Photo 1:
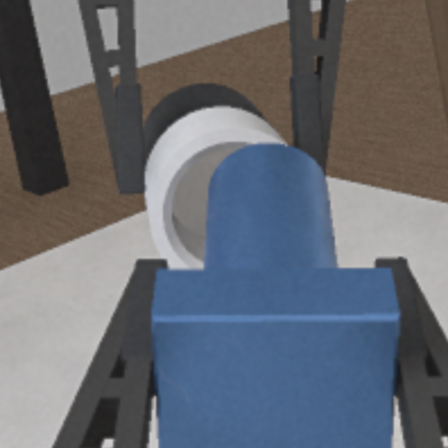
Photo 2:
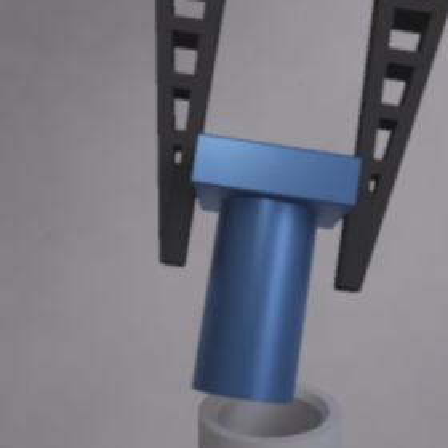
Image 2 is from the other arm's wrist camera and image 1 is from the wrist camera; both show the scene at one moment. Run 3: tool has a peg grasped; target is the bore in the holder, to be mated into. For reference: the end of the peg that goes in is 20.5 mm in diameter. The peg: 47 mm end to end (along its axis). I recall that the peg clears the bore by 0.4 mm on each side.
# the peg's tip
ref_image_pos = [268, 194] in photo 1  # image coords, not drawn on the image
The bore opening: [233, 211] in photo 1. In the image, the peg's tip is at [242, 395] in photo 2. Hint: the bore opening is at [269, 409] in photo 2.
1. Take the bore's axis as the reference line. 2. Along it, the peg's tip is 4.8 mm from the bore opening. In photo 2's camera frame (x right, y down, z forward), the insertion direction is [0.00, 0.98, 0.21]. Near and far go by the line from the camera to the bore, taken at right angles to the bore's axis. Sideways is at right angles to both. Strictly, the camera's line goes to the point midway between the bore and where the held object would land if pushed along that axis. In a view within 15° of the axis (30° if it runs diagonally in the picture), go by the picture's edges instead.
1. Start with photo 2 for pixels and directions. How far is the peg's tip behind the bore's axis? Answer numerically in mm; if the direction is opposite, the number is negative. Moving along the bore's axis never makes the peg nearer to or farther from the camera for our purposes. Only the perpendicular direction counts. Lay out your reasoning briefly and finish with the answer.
Photo 2: tip at [242, 395], bore at [269, 409]
Photo 1: tip at [268, 194], bore at [233, 211]
Let g be the gap along the axis, d the offset away from photo 2's camera, and s the offset to the right in photo 2
s ≈ -5.5 mm
In photo 2 it looks 2.6 mm out along the axis: 0.9 g + 0.43 d + 0.01 s = 2.6
In photo 1 it looks 0.0 mm out along the axis: 0.3 g + 0.88 d - 0.36 s = 0.0
Solving: g = 4.8 mm, d = -3.9 mm
Answer: -3.9
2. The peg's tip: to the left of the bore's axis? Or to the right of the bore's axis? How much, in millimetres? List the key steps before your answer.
Tip at [242, 395], bore at [269, 409]
Gap along the axis ≈ 4.8 mm
Pushed straight in, it lands at [242, 417]
Its miss has a component of 27.1 px to the left
Scale that way ≈ 4.96 px/mm
Offset = 27.1 / 4.96 = 5.5 mm
Answer: 5.5 mm left
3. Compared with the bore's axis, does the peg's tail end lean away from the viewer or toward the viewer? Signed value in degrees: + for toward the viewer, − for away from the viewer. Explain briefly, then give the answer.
If it were straight, the peg would be seen about 66° from end-on
It's seen about 85° from end-on
Its tail end leans 85 - 66 = 19° away from the viewer, so its tip points toward the viewer
Answer: -19
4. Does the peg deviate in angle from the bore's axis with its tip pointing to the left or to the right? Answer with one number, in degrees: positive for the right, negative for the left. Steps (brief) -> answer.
Tip at [242, 395]
30 mm back along its center line: [264, 246]
If it were straight, that would be at [241, 247]
The difference has a component of 22.2 px to the right
At about 5.1 px/mm, that's 22.2 / 5.1 = 4.4 mm
Its tail end leans asin(4.4 / 30) = 8° that way, so its tip points to the left
Answer: -8
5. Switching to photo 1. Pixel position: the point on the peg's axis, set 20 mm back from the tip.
[270, 271]
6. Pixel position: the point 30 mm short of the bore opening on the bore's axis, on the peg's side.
[260, 269]
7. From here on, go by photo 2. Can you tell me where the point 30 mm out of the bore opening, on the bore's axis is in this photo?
[270, 266]
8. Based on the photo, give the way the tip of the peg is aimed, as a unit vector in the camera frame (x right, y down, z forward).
[-0.15, 0.98, -0.13]
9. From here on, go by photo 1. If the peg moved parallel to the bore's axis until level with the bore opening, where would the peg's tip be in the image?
[263, 186]
